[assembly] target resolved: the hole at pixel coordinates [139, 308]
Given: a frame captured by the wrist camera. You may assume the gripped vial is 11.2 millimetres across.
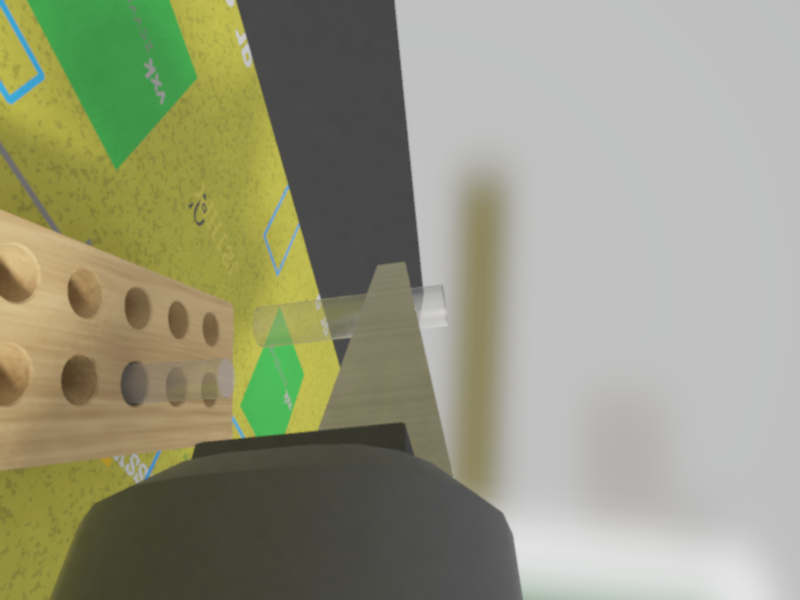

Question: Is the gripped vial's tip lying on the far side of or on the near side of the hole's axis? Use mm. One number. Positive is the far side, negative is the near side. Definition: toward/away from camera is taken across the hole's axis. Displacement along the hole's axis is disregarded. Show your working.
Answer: Tip at [258, 327], hole at [139, 308]
Gap along the axis ≈ 40.9 mm
Pushed straight in, it lands at [121, 338]
Its miss has a component of 20.0 px to the near side
Scale that way ≈ 2.13 px/mm
Offset = 20.0 / 2.13 = 9.4 mm
Answer: -9.4

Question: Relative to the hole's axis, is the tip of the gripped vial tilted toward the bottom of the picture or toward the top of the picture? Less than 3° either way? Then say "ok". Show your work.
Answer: Tip at [258, 327]
50 mm back along its center line: [440, 305]
If it were straight, that would be at [440, 313]
The difference has a component of 7.5 px toward the top of the picture
At about 3.78 px/mm, that's 7.5 / 3.78 = 2.0 mm
Its tail end leans asin(2.0 / 50) = 2° that way, so its tip points toward the bottom of the picture
Answer: ok

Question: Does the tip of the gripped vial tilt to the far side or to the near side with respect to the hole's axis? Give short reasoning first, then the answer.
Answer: If it were straight, the gripped vial would be seen about 67° from end-on
It's seen about 74° from end-on
Its tail end leans 74 - 67 = 7° to the far side, so its tip points to the near side
Answer: near side

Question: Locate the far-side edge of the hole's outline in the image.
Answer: [151, 307]

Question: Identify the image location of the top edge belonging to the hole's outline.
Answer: [137, 286]

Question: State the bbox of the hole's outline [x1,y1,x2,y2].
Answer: [125, 286, 151, 329]

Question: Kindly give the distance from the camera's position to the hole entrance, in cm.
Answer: 18.7 cm

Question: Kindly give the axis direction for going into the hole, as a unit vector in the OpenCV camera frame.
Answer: [-0.99, 0.08, 0.15]

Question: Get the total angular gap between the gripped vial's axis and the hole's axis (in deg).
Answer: 7
